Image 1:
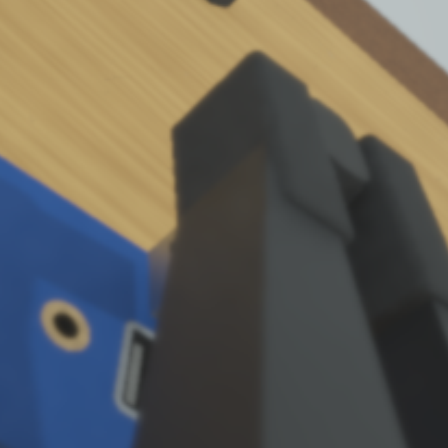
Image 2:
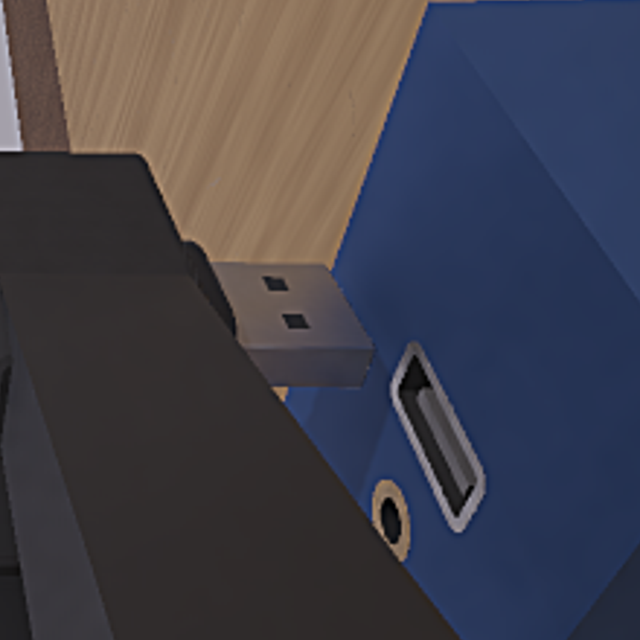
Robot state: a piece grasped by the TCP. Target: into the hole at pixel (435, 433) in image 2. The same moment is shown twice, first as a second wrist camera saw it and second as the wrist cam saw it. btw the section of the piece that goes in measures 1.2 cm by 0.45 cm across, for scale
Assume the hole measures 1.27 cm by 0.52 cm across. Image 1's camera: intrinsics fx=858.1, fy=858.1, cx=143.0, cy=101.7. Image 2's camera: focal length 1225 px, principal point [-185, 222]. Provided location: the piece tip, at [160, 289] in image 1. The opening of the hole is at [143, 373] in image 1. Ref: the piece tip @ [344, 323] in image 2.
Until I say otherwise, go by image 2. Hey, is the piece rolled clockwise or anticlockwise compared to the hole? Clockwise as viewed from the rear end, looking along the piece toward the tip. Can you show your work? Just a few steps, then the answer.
Across its tip, its midline runs from [337, 343] to [351, 303]
Matched to the hole, that would run from [336, 341] to [352, 305]
So it's rolled about 8° anticlockwise
Answer: anticlockwise
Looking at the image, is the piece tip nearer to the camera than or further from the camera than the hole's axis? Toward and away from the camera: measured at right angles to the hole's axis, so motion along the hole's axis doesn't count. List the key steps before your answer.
Image 2: tip at [344, 323], hole at [435, 433]
Image 1: tip at [160, 289], hole at [143, 373]
Let g be the gap along the axis, d the offset away from image 2's camera, and s the offset downward in image 2
s ≈ -9.2 mm
In image 2 it looks 6.1 mm out along the axis: 0.9 g + 0.43 d + 0.02 s = 6.1
In image 1 it looks -6.8 mm across the axis (down is positive): -0.98 d - 0.19 s = -6.8
Solving: g = 2.8 mm, d = 8.7 mm
Answer: further
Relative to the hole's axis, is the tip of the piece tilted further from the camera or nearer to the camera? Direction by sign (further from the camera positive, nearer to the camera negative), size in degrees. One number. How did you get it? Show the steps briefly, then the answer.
If it were straight, the piece would be seen about 67° from end-on
It's seen about 65° from end-on
Its rear end leans 67 - 65 = 2° nearer to the camera, so its tip points further from the camera
Answer: 2
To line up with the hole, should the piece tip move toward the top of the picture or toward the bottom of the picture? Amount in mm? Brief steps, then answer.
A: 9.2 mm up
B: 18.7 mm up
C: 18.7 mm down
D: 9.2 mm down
Tip at [344, 323], hole at [435, 433]
Gap along the axis ≈ 2.8 mm
Pushed straight in, it lands at [376, 322]
Its miss has a component of 112.2 px toward the top of the picture
Scale that way ≈ 12.2 px/mm
Offset = 112.2 / 12.2 = 9.2 mm
Answer: D
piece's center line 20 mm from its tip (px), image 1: [261, 202]
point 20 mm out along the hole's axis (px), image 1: [246, 281]
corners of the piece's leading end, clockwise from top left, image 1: [147, 251], [171, 265], [174, 330], [148, 316]
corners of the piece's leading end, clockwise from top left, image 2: [326, 262], [378, 348], [363, 389], [313, 301]
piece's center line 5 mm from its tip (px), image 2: [287, 322]
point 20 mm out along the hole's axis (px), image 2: [180, 439]
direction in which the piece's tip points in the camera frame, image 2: [1.00, 0.01, 0.02]
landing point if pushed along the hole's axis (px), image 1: [148, 301]
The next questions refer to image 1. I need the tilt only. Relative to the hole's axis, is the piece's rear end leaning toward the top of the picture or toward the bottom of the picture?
down
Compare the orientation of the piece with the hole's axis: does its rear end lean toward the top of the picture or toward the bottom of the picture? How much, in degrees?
2° down
